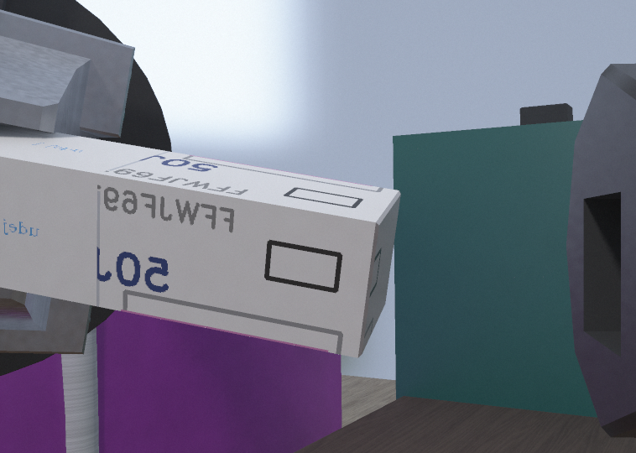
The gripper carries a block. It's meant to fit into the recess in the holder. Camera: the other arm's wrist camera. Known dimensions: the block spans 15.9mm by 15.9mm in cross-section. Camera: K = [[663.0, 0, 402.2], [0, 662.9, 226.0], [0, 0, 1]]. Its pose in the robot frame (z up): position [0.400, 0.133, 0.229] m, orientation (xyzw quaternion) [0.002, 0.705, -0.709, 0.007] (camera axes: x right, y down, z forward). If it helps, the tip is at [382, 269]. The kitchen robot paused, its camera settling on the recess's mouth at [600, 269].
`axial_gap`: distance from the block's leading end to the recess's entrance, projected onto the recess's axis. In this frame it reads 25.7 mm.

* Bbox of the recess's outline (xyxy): [583, 191, 620, 357]
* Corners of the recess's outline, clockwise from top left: [583, 198], [620, 191], [620, 357], [583, 331]
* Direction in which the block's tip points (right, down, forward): [0.98, 0.17, -0.10]
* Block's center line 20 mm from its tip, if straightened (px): [217, 268]
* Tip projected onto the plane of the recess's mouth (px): [600, 269]

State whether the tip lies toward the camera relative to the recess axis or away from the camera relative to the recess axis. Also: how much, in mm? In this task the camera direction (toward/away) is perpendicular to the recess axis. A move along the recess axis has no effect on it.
0 mm

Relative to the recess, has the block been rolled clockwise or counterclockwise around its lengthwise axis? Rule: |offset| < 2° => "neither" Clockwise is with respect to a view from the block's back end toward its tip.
Clockwise

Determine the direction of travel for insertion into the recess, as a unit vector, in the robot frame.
[-1.00, 0.04, -0.01]

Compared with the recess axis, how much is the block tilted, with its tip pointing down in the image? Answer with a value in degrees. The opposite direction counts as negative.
+10

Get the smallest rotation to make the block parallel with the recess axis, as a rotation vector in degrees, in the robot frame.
[0, 10, 3]

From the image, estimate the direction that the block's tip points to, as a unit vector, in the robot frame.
[-0.98, 0.10, -0.18]

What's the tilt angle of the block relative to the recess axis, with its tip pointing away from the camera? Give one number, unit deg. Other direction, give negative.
-3
